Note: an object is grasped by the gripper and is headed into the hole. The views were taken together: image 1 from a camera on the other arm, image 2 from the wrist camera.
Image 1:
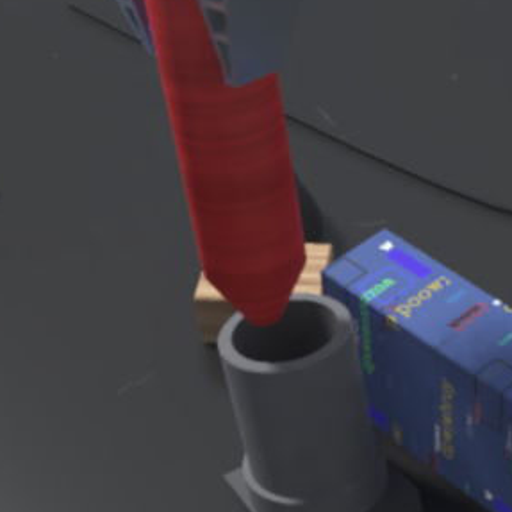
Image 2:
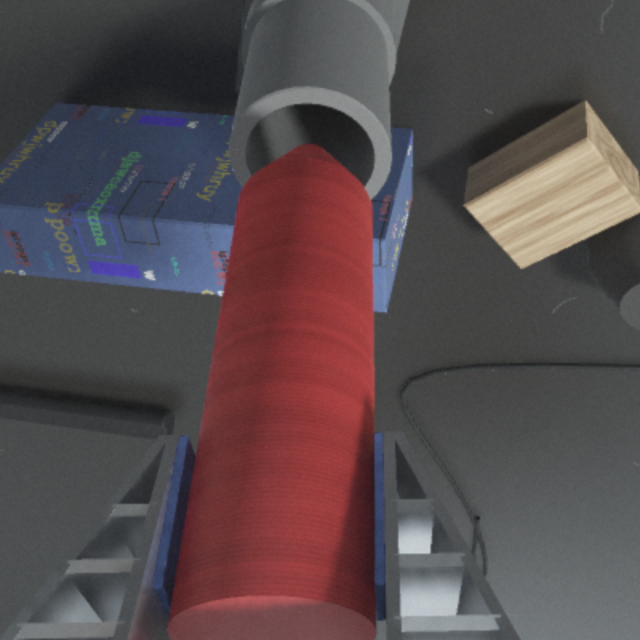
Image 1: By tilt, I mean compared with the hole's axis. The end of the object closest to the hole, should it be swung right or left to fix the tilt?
It should be swung right.
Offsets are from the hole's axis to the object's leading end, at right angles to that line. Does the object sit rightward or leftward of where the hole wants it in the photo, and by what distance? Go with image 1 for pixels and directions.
Leftward, 4 mm
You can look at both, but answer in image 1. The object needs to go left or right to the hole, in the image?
Right
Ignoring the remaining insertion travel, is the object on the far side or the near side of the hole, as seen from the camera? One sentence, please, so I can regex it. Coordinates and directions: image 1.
It is on the near side.
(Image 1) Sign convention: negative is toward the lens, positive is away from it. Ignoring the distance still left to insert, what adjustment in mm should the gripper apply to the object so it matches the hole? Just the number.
2
